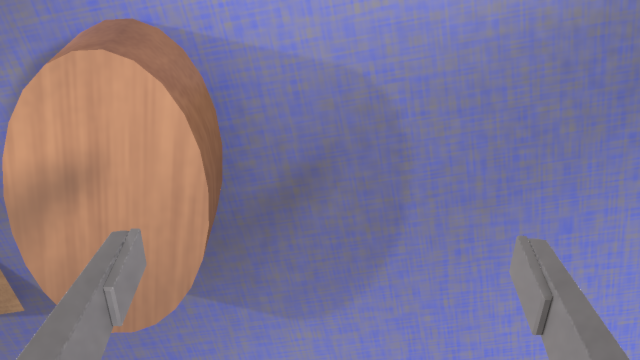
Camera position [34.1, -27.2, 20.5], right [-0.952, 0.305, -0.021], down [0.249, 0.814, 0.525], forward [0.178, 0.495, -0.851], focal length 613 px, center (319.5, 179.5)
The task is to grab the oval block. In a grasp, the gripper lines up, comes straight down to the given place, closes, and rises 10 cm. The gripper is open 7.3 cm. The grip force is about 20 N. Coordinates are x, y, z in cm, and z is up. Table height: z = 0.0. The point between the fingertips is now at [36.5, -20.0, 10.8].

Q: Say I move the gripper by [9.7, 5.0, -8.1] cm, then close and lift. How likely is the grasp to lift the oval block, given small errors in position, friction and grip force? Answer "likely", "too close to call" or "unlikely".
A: likely

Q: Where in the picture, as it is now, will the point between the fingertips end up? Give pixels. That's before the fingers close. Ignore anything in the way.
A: [124, 275]

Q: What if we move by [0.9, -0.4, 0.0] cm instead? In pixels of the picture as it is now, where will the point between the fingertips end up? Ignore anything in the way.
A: [278, 245]
